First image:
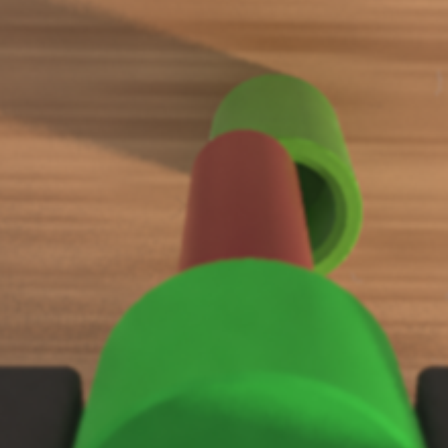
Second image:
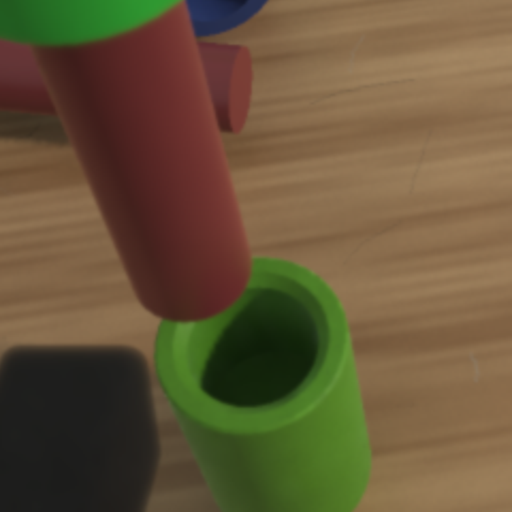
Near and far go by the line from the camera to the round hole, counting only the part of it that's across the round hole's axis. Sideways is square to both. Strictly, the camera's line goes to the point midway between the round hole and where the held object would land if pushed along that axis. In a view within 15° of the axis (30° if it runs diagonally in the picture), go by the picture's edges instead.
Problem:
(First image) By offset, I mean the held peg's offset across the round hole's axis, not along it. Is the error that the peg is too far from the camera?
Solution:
No
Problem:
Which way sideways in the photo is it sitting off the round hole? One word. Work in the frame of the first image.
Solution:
left
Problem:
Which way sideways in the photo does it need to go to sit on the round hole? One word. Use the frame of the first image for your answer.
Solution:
right
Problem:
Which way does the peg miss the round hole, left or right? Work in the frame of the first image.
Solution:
left
